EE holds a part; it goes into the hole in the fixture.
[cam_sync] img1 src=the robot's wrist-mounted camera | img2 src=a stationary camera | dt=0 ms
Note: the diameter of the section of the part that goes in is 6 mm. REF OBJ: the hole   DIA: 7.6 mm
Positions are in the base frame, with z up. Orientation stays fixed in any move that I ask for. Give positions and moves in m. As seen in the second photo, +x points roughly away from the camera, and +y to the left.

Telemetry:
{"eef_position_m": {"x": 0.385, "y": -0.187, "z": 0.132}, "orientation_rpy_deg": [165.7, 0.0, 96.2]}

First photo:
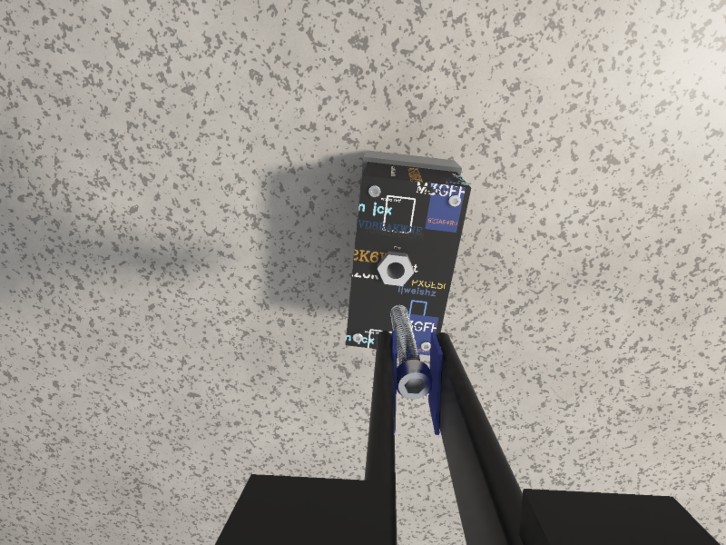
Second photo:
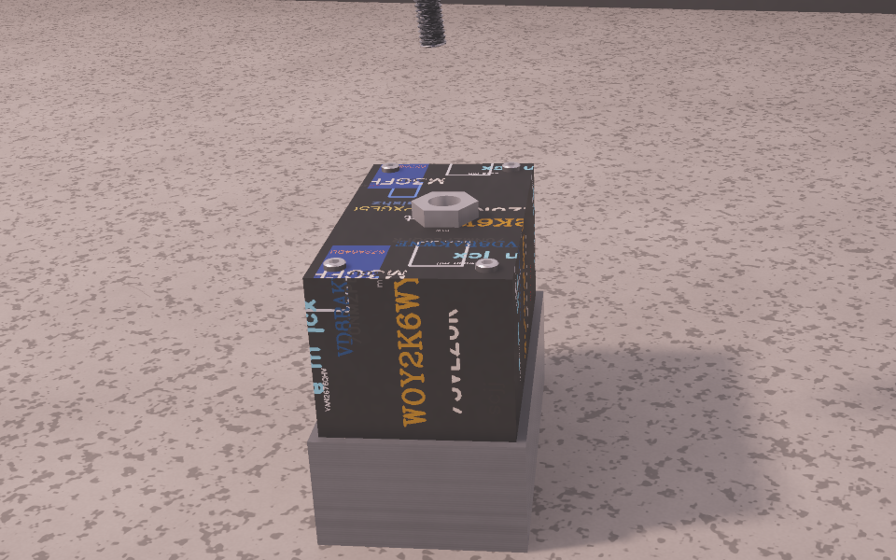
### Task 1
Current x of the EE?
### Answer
0.385
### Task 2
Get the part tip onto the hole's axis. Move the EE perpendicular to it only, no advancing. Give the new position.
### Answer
{"x": 0.385, "y": -0.188, "z": 0.132}
